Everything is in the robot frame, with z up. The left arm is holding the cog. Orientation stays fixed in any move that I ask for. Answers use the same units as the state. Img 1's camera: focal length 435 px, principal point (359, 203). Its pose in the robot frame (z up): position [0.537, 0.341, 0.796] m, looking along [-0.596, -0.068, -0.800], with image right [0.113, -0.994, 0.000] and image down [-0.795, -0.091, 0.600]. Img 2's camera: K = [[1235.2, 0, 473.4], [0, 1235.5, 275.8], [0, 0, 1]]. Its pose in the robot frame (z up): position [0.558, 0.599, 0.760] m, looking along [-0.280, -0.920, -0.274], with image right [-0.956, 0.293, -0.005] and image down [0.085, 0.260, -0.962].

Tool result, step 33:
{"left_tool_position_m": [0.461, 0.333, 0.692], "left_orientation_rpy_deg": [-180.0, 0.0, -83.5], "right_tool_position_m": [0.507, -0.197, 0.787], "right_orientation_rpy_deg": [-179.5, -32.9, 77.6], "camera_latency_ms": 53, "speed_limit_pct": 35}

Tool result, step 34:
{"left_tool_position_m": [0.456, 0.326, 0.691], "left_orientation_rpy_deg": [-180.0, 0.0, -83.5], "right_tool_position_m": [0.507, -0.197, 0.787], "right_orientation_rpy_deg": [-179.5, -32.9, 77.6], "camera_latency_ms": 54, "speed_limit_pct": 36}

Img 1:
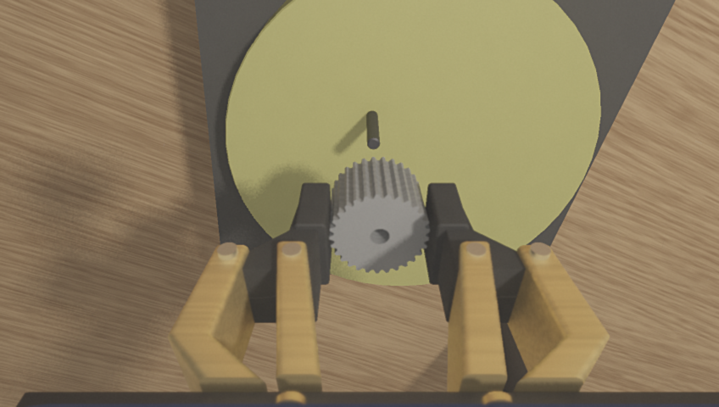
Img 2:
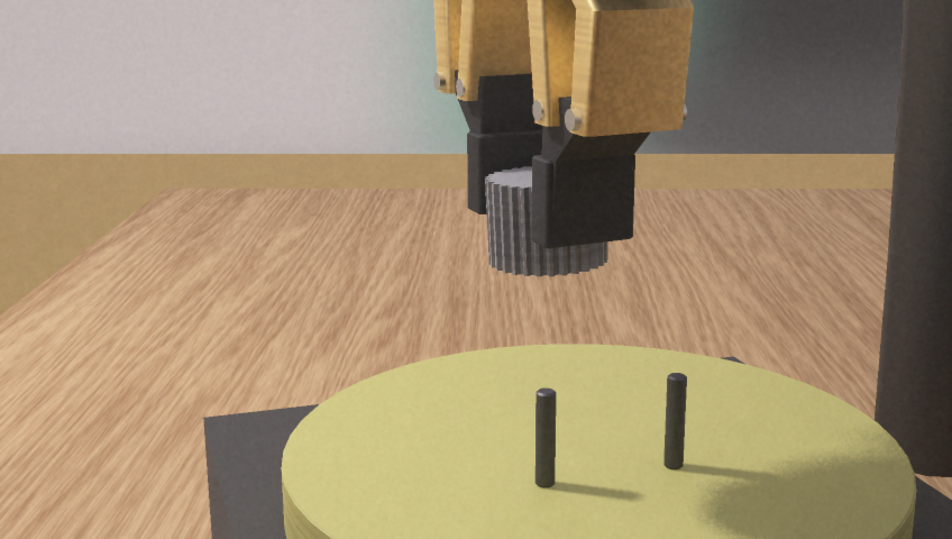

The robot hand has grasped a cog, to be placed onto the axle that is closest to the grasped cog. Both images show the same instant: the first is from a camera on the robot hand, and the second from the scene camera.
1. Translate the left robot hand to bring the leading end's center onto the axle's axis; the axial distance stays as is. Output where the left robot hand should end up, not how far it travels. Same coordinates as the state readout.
[0.456, 0.326, 0.691]
